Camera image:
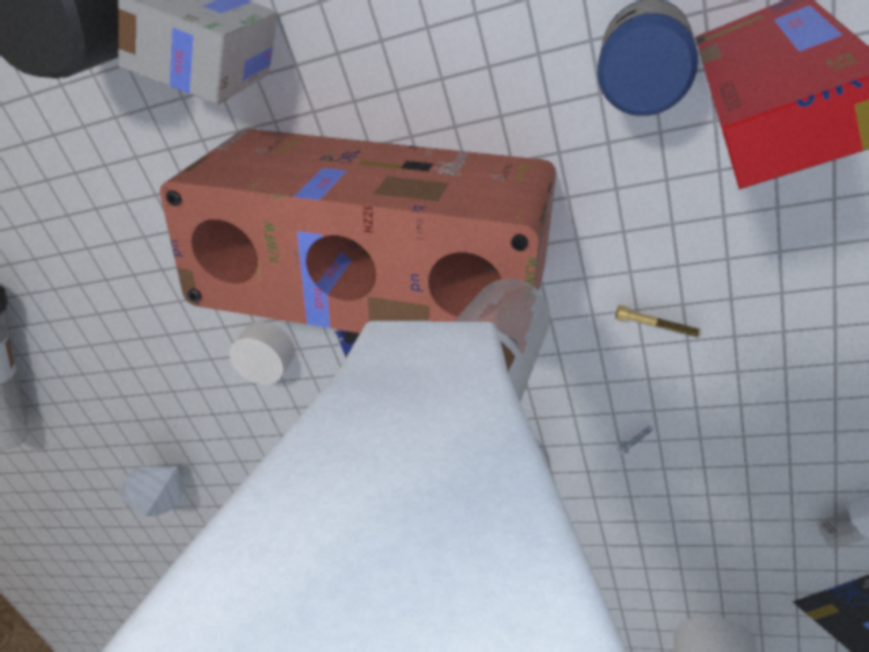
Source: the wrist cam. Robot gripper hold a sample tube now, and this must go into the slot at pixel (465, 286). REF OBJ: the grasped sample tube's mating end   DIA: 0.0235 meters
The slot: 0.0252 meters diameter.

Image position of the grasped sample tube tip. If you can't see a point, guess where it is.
(510,316)
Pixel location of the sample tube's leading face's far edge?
(498,347)
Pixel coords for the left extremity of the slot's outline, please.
(428,274)
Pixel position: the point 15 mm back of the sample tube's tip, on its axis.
(502,330)
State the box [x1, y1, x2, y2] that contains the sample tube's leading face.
[476, 281, 546, 349]
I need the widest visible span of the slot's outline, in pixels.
77 px
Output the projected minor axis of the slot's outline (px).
65 px
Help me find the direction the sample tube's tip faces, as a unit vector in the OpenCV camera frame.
[0.26, -0.27, 0.93]
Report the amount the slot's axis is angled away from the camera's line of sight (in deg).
33 degrees
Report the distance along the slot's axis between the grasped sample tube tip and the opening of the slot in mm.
16.0 mm
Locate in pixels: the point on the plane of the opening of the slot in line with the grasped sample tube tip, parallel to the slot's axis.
(518,289)
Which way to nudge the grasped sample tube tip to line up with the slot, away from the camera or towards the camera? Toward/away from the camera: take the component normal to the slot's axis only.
away
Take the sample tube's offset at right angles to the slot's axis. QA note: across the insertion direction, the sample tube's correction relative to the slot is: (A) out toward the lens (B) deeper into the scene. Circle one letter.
B
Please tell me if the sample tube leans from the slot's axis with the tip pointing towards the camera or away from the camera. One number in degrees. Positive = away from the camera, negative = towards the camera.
17
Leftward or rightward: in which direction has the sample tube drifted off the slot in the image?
Rightward
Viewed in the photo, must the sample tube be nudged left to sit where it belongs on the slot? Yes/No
Yes
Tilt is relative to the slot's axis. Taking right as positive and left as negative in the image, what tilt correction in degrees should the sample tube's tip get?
-6°
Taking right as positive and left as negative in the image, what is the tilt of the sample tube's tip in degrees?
6°
